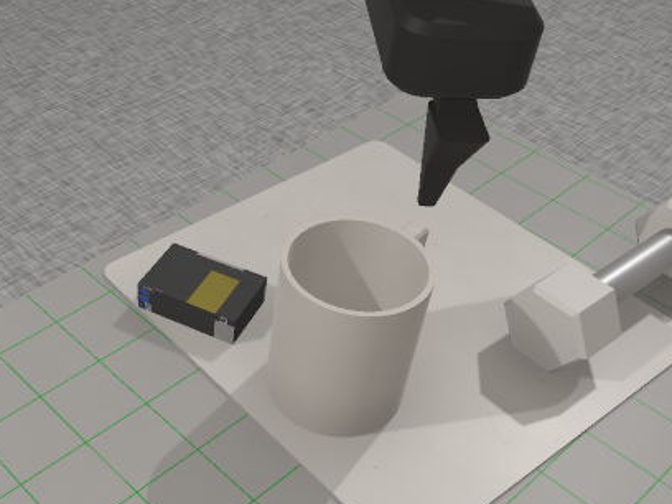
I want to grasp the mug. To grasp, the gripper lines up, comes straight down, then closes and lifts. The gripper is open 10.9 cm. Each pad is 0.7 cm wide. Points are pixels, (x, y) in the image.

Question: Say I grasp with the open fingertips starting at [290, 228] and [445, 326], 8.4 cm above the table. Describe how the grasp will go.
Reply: It's held firmly, and lifts cleanly.
